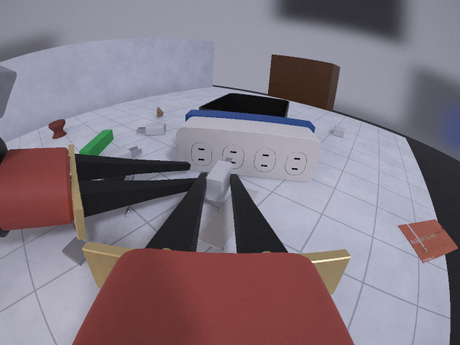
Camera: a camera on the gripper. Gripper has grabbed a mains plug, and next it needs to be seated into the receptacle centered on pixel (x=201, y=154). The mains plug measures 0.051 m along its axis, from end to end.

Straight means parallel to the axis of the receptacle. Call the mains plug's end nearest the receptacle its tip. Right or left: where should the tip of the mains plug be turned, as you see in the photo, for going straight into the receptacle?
left

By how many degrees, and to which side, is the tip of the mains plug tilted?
8° to the right

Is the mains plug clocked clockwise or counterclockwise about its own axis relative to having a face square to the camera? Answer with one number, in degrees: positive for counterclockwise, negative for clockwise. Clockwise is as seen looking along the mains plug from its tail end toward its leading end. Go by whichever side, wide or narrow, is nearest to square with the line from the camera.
23
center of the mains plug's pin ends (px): [229, 163]
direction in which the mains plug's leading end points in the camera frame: [0.26, -0.49, 0.83]
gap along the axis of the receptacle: 12.7 mm
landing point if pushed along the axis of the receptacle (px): [230, 158]
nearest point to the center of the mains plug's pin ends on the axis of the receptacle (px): [198, 159]
